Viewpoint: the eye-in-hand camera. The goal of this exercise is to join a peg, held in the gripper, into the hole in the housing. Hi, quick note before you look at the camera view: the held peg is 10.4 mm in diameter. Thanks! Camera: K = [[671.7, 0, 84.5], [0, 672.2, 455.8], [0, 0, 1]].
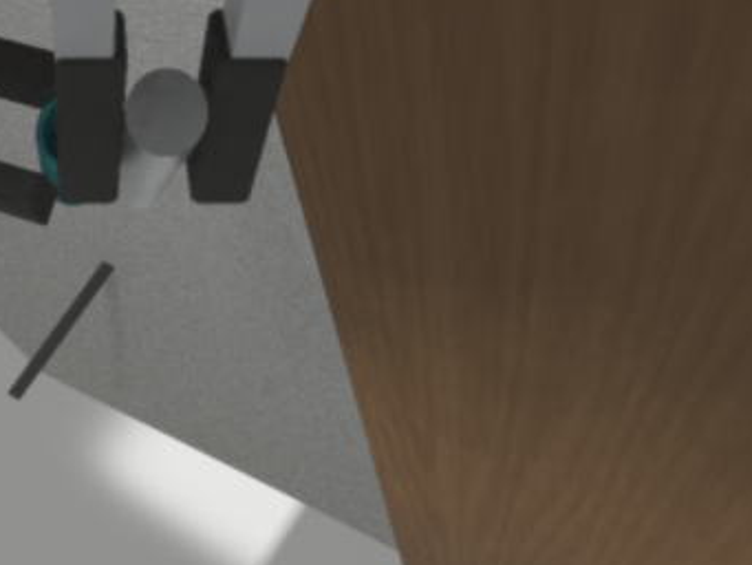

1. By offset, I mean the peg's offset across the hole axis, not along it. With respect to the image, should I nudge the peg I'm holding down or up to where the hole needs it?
up

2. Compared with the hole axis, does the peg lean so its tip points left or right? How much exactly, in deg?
0°

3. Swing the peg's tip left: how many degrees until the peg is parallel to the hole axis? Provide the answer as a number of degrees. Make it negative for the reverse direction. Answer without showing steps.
0
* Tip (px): (138, 177)
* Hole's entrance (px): (74, 133)
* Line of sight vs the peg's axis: 13°
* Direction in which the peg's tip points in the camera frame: [-0.02, -0.18, 0.98]
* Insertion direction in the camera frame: [-0.03, -0.18, 0.98]
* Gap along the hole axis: 13.2 mm
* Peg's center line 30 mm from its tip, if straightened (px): (162, 126)
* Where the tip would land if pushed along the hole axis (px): (131, 193)
